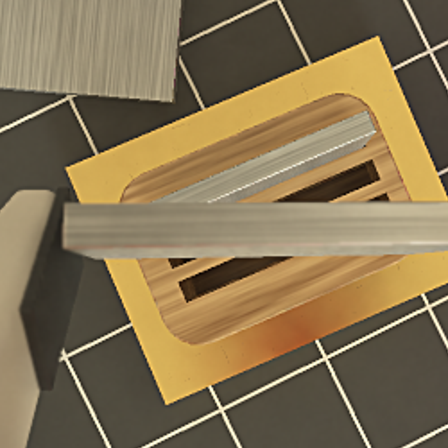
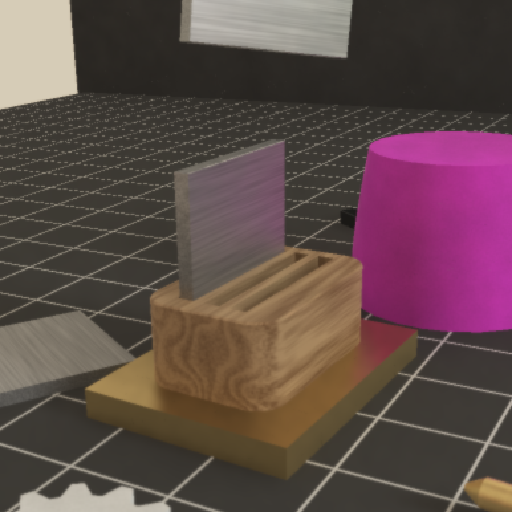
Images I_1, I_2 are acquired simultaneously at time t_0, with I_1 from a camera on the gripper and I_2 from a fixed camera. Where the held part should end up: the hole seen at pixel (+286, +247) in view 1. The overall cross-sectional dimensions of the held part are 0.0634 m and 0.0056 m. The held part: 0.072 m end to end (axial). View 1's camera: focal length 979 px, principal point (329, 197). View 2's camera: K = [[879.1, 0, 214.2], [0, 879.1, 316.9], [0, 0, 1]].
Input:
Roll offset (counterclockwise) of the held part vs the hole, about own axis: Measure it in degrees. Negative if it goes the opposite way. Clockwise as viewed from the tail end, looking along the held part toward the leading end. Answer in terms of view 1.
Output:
-22
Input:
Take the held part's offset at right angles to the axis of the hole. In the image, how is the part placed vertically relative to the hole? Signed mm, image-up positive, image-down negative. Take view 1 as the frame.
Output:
+3 mm
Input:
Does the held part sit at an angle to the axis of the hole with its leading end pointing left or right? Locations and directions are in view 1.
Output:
left
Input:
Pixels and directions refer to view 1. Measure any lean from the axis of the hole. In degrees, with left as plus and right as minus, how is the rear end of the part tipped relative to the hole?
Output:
-9°
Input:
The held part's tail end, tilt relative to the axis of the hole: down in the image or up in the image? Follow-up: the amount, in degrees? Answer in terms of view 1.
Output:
3° up
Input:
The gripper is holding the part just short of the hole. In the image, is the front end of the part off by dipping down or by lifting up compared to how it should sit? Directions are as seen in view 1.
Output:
down
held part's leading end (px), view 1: (256, 242)
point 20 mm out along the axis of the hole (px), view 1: (285, 249)
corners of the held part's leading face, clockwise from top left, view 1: (95, 230), (408, 227), (408, 254), (95, 259)
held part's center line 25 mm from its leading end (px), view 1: (271, 238)
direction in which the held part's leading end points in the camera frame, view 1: [-0.18, 0.08, 0.98]
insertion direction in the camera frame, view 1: [-0.03, 0.03, 1.00]
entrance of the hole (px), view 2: (285, 281)
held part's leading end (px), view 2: (267, 50)
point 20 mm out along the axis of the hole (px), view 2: (285, 227)
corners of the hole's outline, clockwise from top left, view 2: (229, 308), (318, 256), (333, 258), (245, 312)
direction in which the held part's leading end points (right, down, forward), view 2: [-0.07, 0.97, 0.25]
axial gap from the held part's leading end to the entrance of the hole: 79 mm
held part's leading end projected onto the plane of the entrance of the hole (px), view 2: (269, 282)
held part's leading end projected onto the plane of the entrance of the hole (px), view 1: (269, 237)
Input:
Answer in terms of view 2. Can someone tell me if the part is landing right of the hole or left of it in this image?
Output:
It's landing left of it.
